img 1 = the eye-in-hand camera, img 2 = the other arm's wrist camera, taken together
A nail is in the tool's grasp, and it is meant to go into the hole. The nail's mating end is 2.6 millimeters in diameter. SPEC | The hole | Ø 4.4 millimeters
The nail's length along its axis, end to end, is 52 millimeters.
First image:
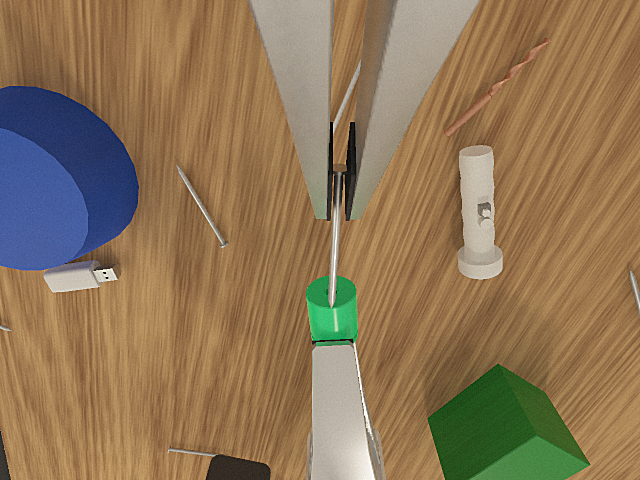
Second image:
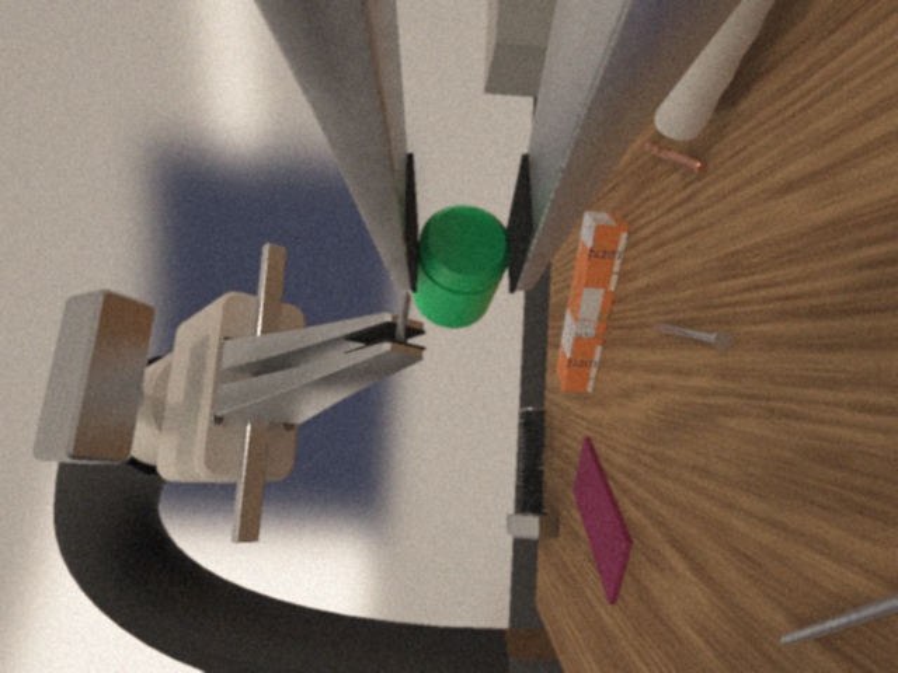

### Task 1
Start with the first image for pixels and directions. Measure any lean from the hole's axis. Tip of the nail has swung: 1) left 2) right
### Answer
1
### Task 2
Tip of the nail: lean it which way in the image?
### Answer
Right
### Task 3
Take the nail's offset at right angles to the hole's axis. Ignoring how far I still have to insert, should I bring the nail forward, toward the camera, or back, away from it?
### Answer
I should bring it back.
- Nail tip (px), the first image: (331, 307)
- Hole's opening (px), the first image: (331, 290)
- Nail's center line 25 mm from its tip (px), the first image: (334, 248)
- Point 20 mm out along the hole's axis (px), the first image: (327, 245)
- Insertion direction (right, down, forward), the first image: [0.08, 0.83, 0.54]
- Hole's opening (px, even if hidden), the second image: (452, 292)
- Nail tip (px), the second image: (407, 292)
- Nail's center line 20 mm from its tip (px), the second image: (403, 316)
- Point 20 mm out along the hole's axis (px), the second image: (442, 323)
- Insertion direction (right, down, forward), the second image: [0.12, -0.35, -0.93]
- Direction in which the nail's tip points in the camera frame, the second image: [0.12, -0.25, -0.96]
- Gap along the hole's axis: 1 mm
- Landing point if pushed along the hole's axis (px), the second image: (407, 289)
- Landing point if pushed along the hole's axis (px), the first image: (331, 310)
